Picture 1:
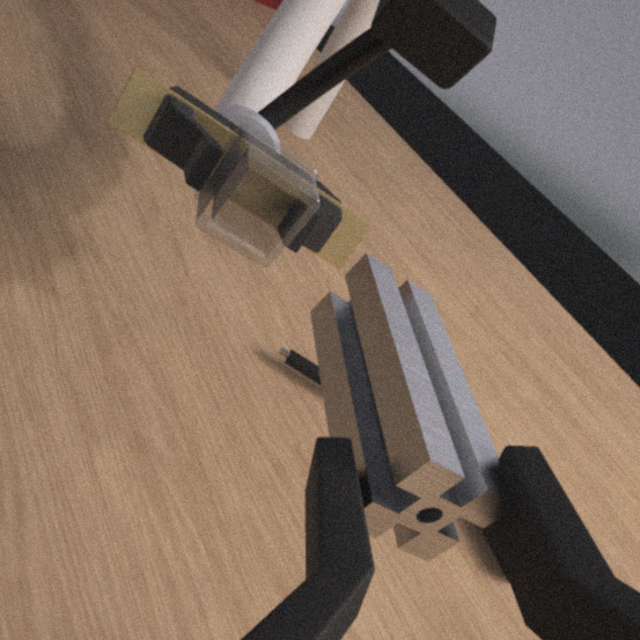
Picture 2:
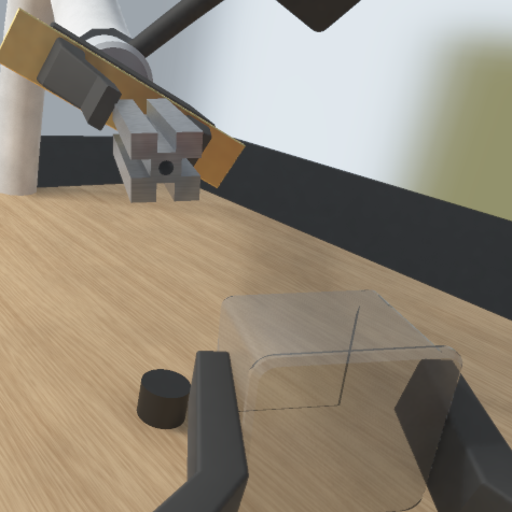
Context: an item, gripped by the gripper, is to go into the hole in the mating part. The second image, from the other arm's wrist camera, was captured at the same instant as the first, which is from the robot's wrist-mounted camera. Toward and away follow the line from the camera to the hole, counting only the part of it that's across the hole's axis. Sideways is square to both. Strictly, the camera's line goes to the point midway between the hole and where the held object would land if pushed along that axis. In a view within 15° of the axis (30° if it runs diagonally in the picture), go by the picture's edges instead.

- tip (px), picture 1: [369, 302]
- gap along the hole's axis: 63 mm
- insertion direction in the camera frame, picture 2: [0.09, 0.41, -0.91]
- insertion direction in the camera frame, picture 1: [0.01, -0.64, 0.77]
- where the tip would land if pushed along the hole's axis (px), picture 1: [336, 186]
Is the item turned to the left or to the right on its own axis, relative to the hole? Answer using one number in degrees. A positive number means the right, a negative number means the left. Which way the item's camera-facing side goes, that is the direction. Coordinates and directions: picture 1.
0
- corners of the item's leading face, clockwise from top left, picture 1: [366, 252], [430, 293], [372, 347], [310, 311]
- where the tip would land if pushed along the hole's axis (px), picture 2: [225, 260]
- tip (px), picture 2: [166, 168]
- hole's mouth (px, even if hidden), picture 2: [291, 360]
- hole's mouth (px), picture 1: [257, 215]
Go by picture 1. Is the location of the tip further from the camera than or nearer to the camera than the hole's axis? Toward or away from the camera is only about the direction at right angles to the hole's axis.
nearer
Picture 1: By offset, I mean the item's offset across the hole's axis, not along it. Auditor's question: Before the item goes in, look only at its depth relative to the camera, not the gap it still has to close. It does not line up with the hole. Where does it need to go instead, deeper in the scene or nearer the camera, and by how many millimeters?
Deeper in the scene, 5 mm
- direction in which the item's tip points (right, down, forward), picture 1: [0.01, -0.64, 0.77]
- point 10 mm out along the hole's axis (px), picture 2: [273, 333]
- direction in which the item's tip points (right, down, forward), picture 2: [0.09, 0.41, -0.91]
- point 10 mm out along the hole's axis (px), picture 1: [257, 230]
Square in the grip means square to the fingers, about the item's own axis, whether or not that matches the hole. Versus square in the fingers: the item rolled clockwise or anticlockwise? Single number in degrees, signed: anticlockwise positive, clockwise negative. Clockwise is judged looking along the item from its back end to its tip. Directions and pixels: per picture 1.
-31
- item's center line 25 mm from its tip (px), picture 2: [152, 147]
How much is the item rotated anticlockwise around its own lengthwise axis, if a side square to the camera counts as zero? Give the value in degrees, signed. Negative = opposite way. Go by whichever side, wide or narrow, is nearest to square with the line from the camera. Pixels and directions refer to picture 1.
35
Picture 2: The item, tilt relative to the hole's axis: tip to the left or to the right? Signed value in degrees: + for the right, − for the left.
0
